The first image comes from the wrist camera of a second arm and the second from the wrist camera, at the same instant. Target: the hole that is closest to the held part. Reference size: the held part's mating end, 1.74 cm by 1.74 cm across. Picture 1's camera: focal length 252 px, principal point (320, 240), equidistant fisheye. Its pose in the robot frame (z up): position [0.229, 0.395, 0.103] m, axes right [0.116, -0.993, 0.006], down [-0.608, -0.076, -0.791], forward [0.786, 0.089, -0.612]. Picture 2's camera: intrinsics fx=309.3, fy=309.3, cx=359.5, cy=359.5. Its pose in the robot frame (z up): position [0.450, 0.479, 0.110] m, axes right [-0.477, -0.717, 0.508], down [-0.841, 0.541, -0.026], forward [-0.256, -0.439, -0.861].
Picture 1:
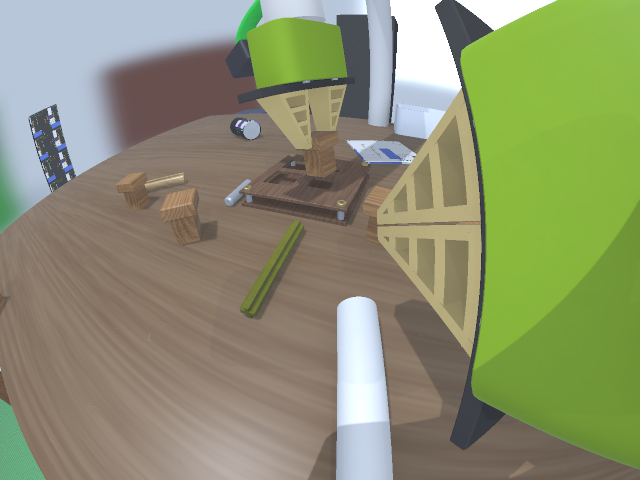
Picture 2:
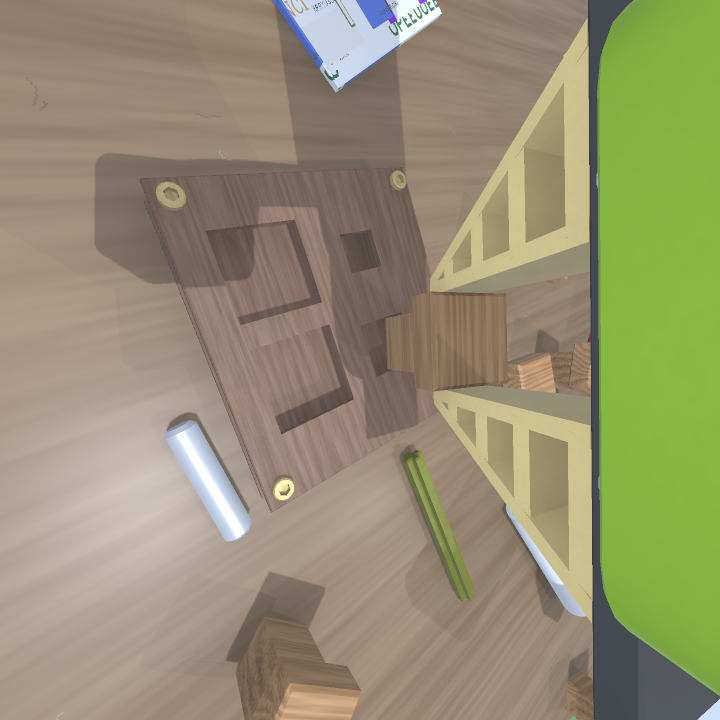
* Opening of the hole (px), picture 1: (321, 183)
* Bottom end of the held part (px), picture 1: (321, 172)
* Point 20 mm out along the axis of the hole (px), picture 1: (321, 160)
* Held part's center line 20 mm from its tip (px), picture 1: (318, 149)
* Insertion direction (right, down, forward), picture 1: [-0.01, 0.79, 0.61]
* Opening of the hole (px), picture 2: (389, 343)
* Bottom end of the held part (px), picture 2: (408, 342)
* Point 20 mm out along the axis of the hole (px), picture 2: (425, 338)
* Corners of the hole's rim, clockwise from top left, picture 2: (360, 325), (401, 311), (415, 359), (376, 376)
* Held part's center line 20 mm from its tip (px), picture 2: (443, 341)
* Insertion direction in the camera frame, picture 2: [-0.51, 0.03, 0.86]
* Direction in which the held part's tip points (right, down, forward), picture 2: [-0.37, -0.03, 0.93]
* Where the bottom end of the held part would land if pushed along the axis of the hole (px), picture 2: (391, 344)
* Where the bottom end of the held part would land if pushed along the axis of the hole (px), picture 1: (321, 183)

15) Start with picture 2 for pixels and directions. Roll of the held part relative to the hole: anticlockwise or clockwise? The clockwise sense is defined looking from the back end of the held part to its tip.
Clockwise

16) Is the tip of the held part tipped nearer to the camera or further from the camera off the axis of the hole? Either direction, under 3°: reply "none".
Further

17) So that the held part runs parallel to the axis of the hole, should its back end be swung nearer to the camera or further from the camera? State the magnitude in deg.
Further, 9°

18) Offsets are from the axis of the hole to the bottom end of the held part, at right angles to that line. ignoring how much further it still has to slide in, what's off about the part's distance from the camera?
it's too far

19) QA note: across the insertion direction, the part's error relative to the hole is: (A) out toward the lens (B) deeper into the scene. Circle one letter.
B

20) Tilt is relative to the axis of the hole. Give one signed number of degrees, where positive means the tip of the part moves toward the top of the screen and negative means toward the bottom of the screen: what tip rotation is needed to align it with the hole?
-2

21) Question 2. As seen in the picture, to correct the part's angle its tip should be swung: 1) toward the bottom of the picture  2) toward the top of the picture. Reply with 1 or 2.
1

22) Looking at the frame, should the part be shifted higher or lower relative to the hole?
Higher

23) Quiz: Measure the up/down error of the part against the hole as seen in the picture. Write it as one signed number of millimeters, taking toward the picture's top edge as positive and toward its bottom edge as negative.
-0.7 mm

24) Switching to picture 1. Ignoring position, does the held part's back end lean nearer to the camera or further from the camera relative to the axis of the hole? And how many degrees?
Further, 3°

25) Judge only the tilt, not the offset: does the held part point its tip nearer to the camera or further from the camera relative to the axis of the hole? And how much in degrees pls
Nearer, 3°

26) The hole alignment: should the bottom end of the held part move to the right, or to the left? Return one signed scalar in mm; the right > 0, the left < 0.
-0.5
